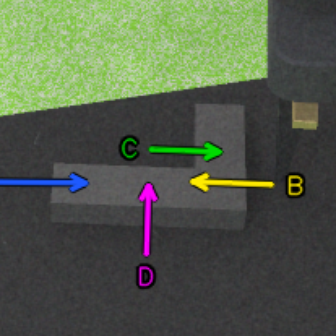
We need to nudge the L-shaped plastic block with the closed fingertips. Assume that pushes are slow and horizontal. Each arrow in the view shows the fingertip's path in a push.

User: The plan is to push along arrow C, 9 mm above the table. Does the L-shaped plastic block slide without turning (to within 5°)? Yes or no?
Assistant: No
